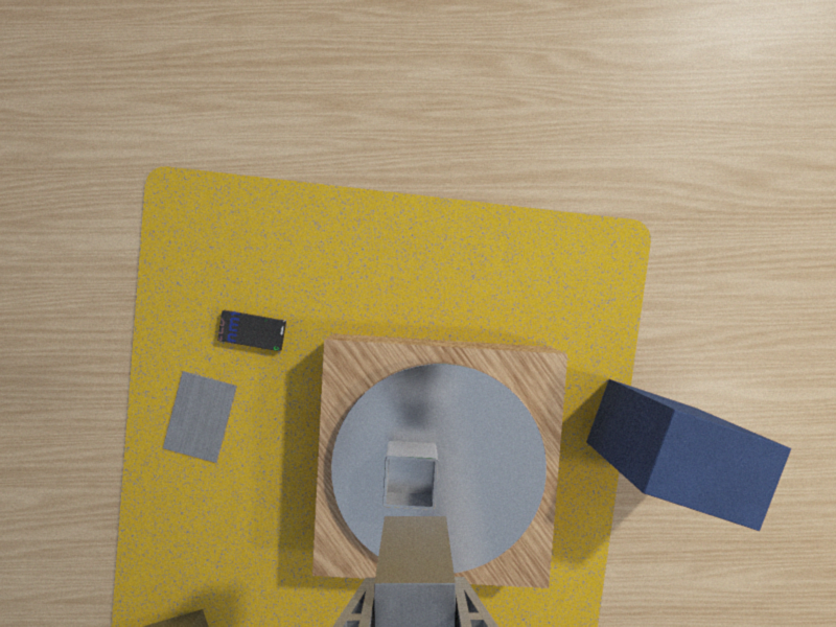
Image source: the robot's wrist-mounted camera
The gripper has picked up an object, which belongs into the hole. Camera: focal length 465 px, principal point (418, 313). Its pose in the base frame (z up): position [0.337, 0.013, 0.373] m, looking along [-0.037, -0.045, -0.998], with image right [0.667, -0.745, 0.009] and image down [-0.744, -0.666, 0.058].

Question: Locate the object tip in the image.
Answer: (415, 546)

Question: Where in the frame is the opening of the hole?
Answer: (410, 482)

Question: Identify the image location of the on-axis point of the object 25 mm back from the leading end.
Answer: (415, 578)

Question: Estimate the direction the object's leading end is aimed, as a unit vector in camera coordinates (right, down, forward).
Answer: [0.00, -0.02, 1.00]

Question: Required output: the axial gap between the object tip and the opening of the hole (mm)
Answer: 81.8 mm

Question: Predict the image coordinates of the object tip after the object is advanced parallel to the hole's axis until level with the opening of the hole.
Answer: (415, 473)

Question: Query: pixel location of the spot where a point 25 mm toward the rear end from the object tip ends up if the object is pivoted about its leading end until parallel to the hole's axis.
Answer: (415, 581)

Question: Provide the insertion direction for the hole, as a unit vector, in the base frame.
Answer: [0.00, 0.00, -1.00]

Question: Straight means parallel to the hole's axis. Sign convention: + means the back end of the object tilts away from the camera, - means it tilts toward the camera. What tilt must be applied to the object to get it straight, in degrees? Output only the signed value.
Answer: +2.0

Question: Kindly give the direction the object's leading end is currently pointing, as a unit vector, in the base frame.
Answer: [-0.02, -0.03, -1.00]

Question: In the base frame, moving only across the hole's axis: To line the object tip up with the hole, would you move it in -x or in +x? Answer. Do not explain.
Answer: -x

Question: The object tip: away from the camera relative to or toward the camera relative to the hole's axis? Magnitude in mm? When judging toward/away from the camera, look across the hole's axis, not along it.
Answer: toward, 6.0 mm

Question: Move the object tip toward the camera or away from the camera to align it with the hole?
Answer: away

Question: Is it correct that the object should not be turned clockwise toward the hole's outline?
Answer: No

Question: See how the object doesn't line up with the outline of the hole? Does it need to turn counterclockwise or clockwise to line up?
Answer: clockwise

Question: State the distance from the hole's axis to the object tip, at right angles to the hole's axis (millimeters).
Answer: 6.6 mm
